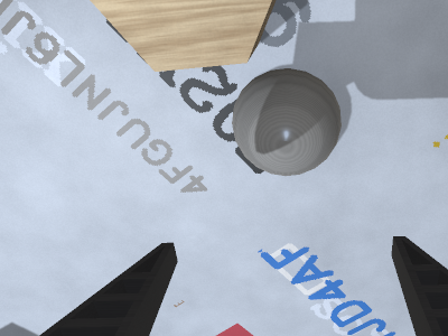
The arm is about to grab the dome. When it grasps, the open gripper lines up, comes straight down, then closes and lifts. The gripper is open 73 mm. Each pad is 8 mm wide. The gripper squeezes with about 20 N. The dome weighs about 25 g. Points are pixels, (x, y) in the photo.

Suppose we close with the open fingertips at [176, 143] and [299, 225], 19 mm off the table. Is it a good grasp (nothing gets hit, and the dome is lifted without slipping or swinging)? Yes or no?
No
